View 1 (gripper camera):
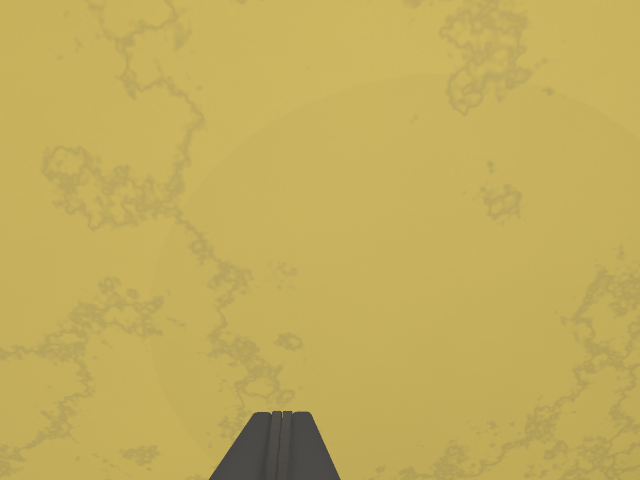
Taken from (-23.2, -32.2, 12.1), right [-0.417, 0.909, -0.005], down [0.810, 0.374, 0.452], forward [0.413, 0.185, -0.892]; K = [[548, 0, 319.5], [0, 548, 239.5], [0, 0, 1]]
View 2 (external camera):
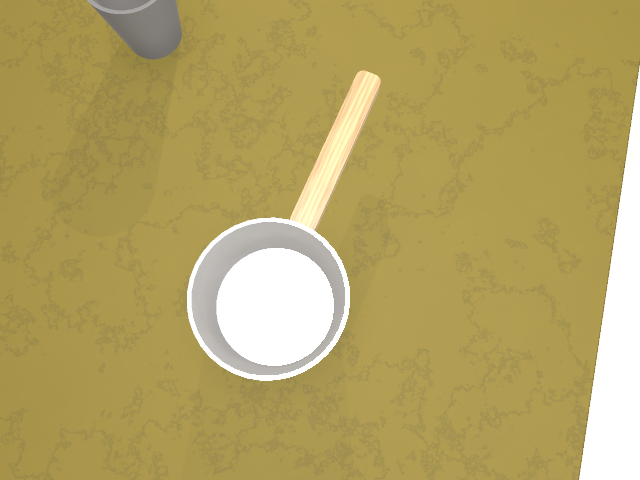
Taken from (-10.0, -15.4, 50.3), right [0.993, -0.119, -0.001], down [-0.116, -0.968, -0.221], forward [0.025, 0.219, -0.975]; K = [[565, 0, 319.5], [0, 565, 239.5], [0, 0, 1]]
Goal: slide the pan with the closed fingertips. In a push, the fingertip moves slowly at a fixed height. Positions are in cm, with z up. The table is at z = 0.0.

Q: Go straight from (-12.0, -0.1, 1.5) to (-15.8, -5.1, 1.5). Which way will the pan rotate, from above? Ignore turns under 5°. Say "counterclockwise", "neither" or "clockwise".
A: counterclockwise
